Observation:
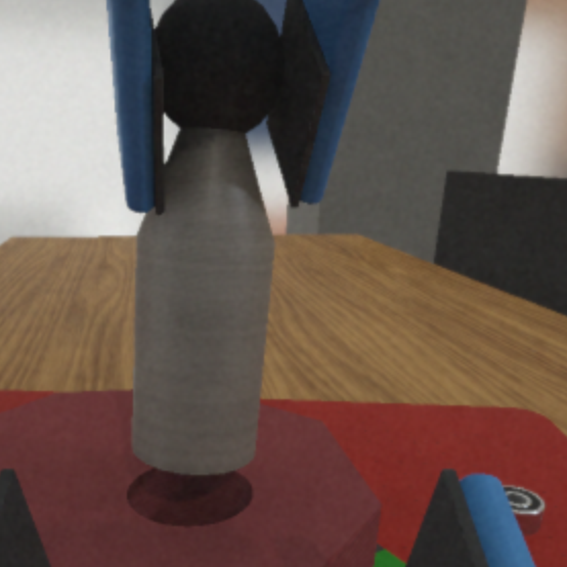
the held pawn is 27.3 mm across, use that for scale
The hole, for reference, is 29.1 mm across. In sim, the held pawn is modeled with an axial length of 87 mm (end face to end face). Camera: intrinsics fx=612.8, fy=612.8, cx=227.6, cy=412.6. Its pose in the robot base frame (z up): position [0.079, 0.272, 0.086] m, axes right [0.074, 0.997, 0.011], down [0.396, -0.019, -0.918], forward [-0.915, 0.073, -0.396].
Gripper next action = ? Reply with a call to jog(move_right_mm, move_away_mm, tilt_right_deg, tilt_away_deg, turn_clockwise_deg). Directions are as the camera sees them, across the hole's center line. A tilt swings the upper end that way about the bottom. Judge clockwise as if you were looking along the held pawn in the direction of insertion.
jog(-1.0, 1.3, -4, -3, 0)
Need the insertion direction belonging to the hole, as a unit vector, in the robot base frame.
[0.00, 0.00, -1.00]
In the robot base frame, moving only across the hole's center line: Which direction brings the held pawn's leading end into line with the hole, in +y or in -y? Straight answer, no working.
-y
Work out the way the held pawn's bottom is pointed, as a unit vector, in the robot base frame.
[0.05, -0.07, -1.00]
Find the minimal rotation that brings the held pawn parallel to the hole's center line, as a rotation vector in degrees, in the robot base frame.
[4, 3, 0]
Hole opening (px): (190, 491)
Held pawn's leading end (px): (193, 449)
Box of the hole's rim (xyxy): [126, 461, 252, 526]
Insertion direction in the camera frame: [-0.01, 0.92, 0.40]
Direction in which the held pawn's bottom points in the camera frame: [-0.07, 0.94, 0.35]
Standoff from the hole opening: 11 mm
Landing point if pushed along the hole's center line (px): (194, 493)
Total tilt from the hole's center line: 5°
